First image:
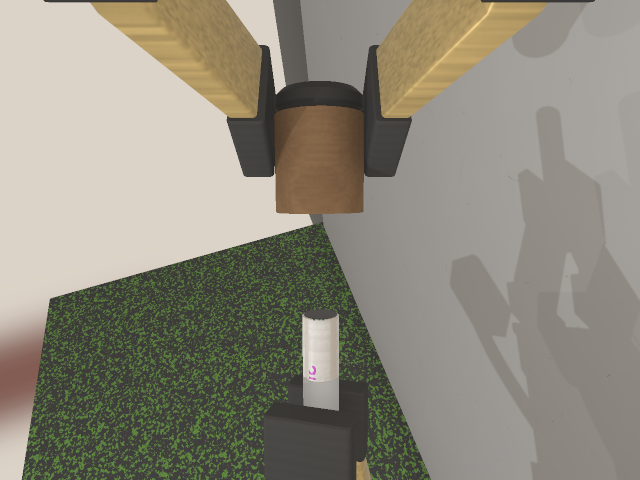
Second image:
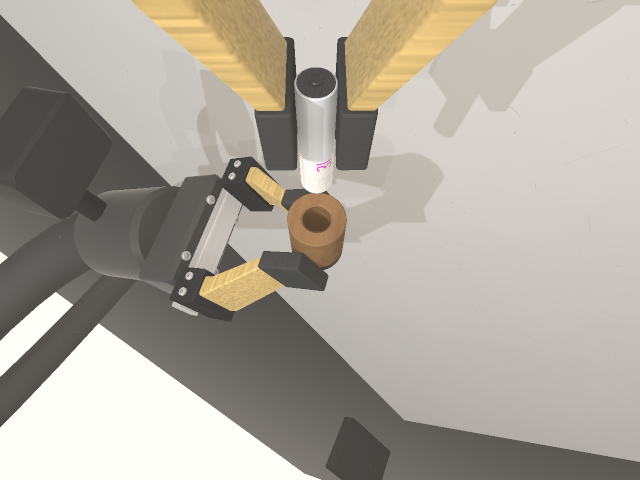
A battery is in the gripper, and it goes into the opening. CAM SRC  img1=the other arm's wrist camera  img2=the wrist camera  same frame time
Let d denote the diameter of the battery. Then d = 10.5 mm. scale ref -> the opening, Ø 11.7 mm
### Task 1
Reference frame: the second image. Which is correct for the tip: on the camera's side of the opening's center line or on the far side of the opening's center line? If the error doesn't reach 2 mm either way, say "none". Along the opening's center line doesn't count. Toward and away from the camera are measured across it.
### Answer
none

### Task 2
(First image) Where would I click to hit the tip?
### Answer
(320, 313)

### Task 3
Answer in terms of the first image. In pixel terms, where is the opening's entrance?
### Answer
(319, 212)

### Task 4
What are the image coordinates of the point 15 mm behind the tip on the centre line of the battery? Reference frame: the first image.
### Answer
(320, 364)

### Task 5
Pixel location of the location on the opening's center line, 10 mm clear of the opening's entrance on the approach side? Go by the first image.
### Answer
(320, 248)

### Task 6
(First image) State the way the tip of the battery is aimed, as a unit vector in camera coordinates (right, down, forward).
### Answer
[-0.01, -0.99, -0.10]

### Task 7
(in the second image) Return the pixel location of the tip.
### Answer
(316, 180)

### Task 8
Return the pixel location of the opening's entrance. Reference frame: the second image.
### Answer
(316, 218)

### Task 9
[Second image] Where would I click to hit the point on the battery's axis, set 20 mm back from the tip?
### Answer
(316, 144)

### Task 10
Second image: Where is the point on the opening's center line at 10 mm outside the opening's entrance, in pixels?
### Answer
(316, 206)

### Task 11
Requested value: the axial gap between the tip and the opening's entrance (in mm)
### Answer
28.9

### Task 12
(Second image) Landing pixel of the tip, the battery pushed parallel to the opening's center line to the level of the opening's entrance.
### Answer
(316, 218)

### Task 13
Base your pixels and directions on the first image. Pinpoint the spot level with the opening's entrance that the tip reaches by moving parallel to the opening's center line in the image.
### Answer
(319, 212)

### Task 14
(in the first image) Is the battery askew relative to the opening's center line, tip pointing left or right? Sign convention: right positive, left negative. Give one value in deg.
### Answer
0
